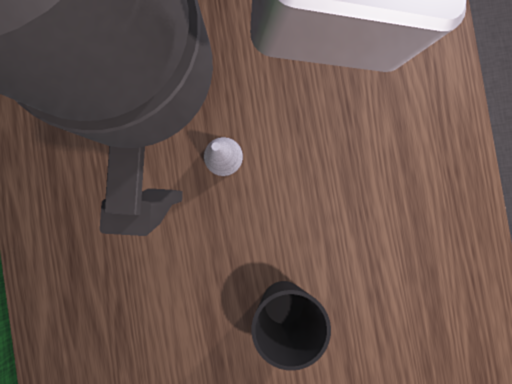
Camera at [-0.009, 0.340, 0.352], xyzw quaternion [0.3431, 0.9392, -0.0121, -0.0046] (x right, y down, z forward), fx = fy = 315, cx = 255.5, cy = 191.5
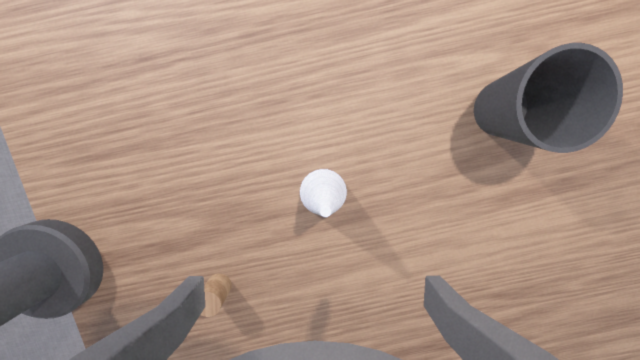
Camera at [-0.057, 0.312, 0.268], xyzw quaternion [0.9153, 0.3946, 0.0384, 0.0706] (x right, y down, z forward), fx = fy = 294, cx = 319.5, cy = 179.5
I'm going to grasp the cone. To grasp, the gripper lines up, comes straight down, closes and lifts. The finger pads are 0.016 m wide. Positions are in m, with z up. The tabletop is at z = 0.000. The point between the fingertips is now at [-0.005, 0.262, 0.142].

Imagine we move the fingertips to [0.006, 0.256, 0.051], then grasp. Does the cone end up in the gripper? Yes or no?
No
